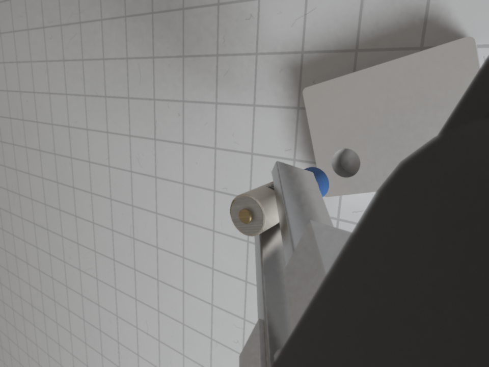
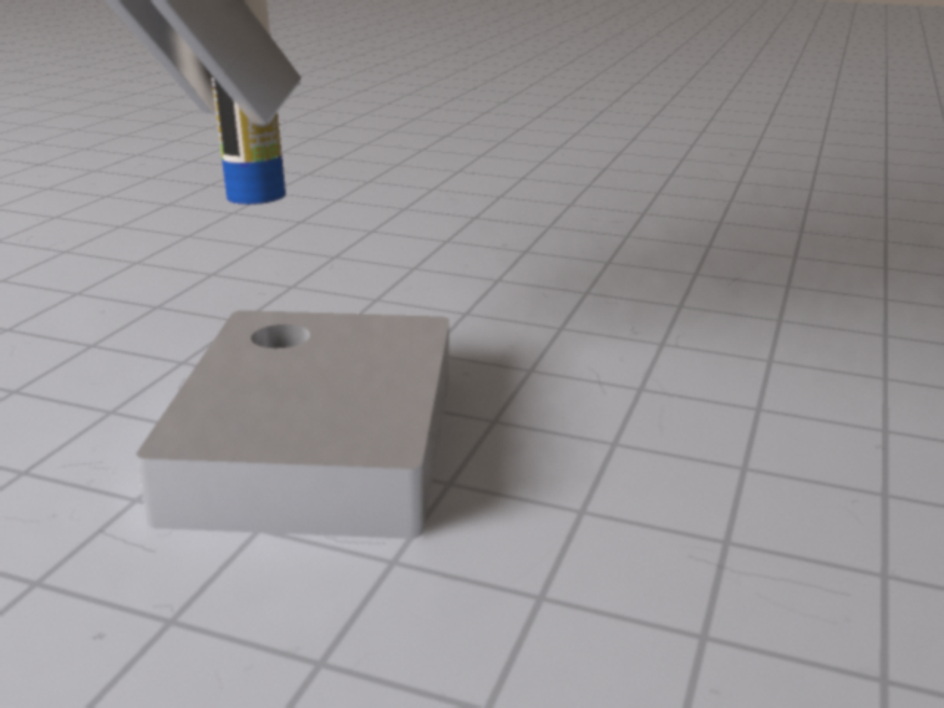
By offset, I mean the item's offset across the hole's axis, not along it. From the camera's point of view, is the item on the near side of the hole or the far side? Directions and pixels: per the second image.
The far side.
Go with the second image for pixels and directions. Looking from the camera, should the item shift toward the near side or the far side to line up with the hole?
Near side
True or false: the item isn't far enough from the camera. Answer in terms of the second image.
False
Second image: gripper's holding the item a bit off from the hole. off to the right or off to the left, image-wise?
to the left
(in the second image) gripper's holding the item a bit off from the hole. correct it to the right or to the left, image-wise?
to the right
